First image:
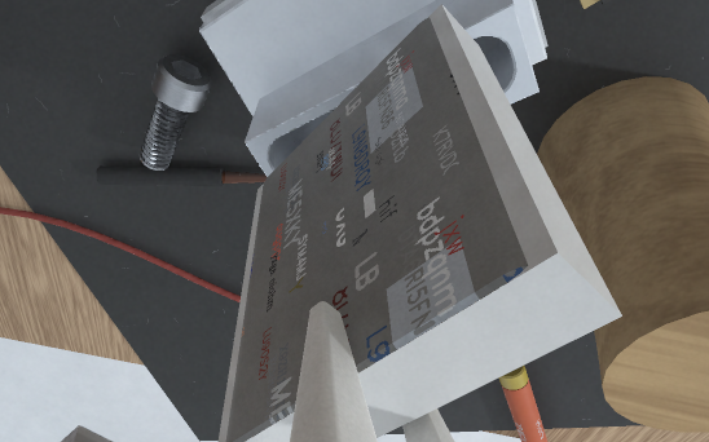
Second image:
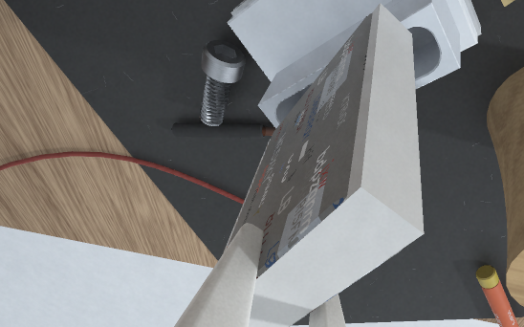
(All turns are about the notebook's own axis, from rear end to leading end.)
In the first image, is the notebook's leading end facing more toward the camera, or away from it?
away
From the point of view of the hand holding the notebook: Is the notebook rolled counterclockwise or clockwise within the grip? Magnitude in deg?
counterclockwise, 3°
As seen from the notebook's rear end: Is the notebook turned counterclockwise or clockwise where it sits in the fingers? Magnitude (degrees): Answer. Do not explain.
counterclockwise, 3°
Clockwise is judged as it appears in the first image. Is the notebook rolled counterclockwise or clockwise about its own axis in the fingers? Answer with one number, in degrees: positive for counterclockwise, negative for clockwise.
3
